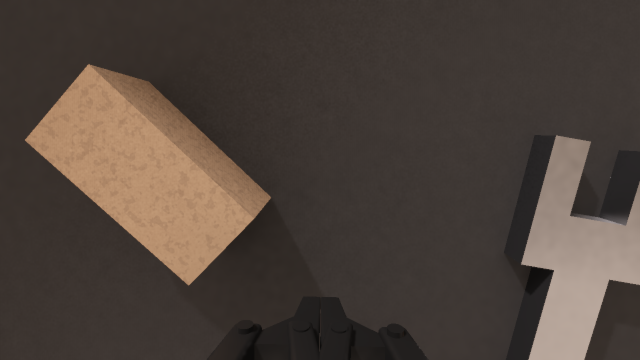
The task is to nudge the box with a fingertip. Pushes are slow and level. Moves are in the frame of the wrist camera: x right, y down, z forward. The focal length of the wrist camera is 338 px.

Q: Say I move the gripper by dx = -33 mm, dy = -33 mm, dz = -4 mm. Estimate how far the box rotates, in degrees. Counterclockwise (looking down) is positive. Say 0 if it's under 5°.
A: 0
